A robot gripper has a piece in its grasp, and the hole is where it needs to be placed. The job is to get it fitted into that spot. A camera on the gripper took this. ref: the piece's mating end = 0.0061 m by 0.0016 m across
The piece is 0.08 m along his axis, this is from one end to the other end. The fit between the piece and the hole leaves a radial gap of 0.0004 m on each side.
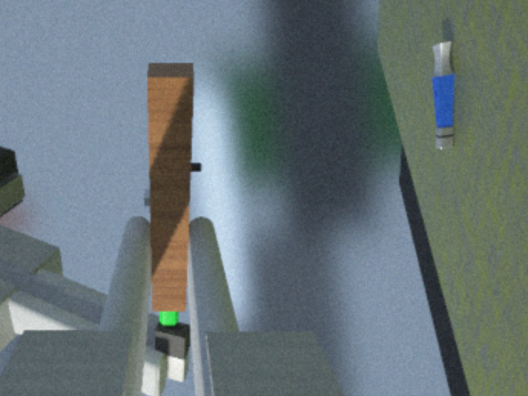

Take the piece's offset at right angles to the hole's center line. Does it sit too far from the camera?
No.

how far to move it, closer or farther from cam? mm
farther, 4.0 mm

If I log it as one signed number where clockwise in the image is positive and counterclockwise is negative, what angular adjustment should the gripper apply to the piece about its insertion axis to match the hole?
18.7°

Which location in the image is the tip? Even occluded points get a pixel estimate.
(168, 322)

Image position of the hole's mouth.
(172, 326)

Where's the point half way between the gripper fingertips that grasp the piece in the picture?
(169, 249)

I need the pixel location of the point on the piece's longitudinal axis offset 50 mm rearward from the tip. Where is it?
(169, 187)

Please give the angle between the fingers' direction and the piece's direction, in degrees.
73.5°

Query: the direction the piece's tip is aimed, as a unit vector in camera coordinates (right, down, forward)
[-0.01, 0.78, 0.63]

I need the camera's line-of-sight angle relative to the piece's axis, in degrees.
43.7°

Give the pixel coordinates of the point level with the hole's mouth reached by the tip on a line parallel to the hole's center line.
(168, 335)
